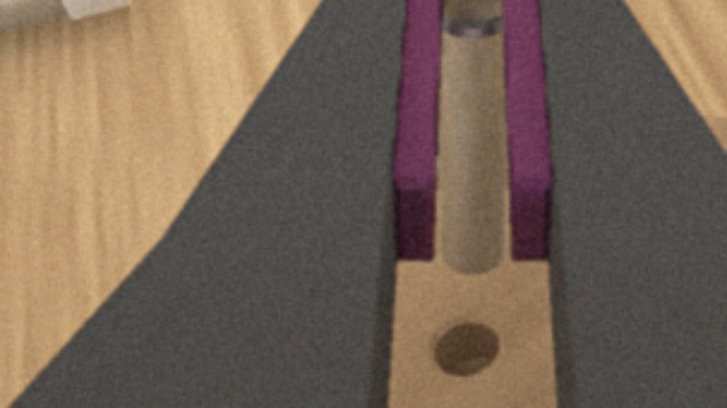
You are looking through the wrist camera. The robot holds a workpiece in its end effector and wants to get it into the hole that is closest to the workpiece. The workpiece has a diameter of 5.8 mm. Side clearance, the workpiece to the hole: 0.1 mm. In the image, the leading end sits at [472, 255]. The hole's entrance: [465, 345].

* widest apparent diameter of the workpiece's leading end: 51 px
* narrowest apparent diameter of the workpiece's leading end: 38 px
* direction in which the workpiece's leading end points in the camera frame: [0.00, 0.83, 0.55]
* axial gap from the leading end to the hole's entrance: 6.7 mm
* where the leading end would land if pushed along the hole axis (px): [486, 306]

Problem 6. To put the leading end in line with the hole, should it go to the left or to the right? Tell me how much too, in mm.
left, 2.9 mm

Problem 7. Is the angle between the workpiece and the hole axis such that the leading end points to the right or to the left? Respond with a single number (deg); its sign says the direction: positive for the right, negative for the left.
-11.1

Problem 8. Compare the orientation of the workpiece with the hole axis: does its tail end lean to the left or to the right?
right

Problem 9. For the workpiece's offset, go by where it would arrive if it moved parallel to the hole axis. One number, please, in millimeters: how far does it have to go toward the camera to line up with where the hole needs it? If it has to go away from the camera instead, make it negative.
+3.7 mm

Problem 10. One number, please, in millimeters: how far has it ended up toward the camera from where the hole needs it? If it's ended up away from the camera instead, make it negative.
-3.7 mm
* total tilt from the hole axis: 11.3°
